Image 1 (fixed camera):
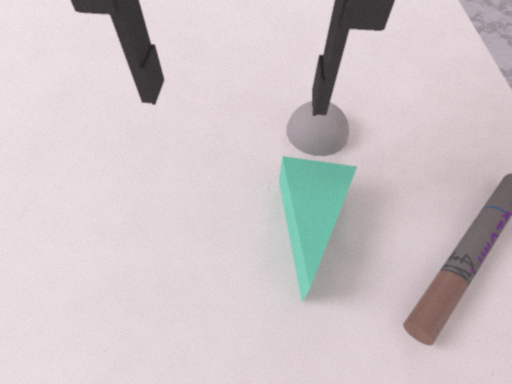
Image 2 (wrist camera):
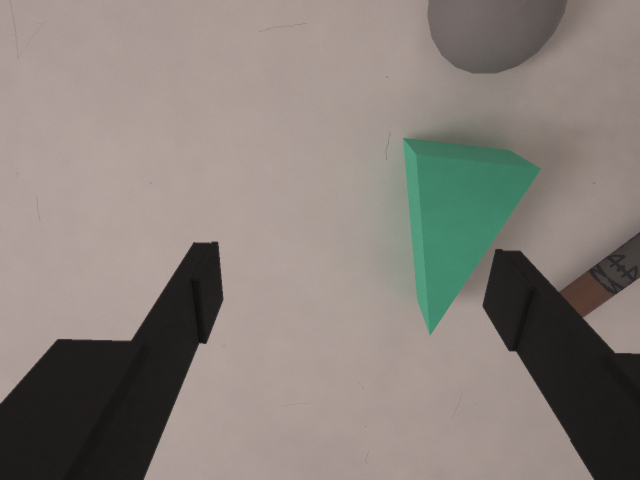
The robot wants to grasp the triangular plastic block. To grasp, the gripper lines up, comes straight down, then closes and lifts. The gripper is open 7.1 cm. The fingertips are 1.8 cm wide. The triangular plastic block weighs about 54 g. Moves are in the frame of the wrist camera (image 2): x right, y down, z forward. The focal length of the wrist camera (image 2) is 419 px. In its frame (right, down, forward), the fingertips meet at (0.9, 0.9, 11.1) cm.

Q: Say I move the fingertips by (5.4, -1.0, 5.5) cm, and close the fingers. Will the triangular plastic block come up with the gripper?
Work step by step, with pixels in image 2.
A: Open fingertips: (391, 236) and (570, 241)
Their height above the table: 3.6 cm
Way in: clear.
Between the pads: nothing. They close 0.7 cm short of it.
Answer: No

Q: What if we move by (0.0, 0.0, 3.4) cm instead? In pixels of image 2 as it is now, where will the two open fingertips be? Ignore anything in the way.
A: (244, 263) and (448, 269)

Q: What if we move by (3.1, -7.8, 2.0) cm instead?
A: (333, 16) and (560, 22)
